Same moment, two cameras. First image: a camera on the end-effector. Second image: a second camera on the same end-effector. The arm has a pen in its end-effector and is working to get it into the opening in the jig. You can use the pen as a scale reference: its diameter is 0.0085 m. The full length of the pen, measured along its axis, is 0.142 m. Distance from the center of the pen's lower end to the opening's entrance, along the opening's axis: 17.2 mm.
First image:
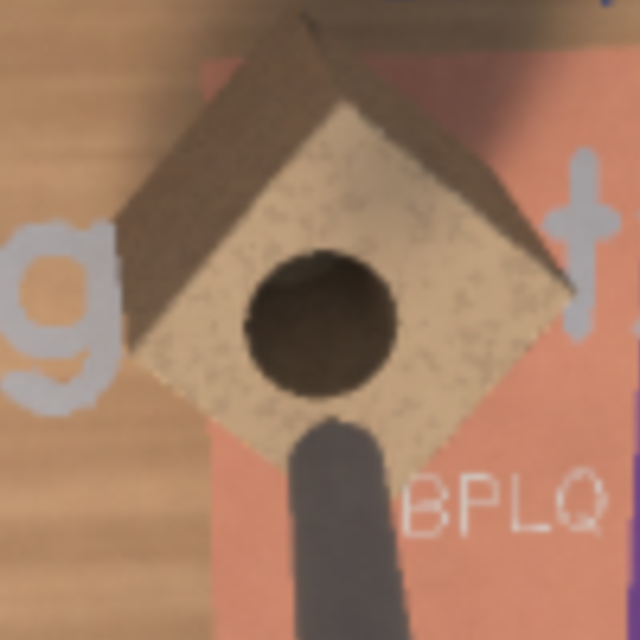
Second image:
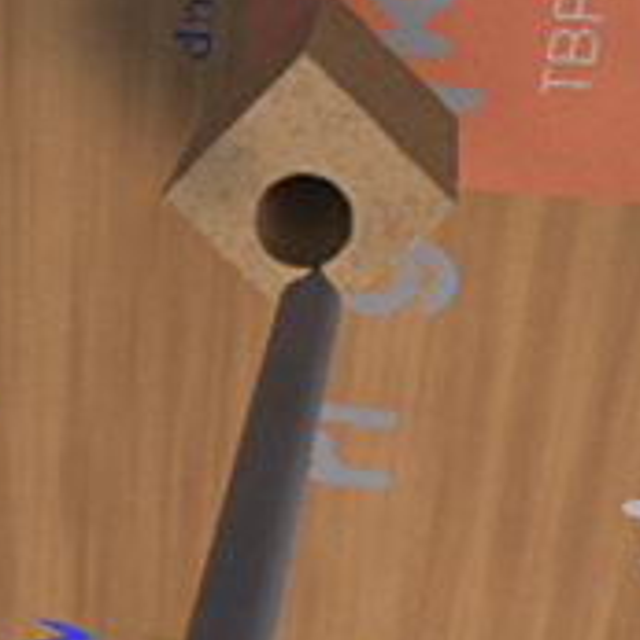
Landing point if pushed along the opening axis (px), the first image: (312, 363)
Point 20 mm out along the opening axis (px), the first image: (344, 390)
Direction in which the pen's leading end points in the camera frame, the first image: [-0.01, -0.38, 0.93]

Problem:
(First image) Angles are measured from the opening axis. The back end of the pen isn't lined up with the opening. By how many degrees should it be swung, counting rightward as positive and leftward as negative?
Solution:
+4°

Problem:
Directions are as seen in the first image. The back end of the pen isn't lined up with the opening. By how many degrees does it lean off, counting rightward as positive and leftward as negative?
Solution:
-4°

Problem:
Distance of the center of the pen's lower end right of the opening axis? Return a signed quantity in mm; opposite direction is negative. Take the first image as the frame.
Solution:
-2

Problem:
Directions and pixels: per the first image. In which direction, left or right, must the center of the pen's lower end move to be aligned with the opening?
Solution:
Right
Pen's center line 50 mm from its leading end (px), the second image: (277, 441)
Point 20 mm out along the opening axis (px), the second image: (291, 265)
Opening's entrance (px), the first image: (321, 325)

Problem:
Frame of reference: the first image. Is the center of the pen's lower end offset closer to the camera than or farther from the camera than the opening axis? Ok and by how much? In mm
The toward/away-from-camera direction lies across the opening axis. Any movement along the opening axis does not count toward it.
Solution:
Farther, 3 mm

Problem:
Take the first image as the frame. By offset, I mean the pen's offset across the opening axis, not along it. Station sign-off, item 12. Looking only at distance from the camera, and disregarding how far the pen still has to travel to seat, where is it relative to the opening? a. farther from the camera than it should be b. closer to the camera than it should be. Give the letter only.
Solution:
a
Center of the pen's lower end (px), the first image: (331, 421)
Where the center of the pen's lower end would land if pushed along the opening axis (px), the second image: (328, 229)
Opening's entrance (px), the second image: (303, 221)
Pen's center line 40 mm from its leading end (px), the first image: (348, 587)
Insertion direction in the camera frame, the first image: [-0.08, -0.38, 0.92]
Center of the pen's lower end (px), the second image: (319, 267)

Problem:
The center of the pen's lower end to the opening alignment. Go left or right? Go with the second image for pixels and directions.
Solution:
Left

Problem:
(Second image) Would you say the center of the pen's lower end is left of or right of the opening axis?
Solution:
Right

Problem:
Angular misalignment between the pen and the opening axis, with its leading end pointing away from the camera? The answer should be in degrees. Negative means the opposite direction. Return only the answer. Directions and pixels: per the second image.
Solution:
-4

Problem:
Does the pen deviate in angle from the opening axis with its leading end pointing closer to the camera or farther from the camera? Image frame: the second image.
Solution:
Closer
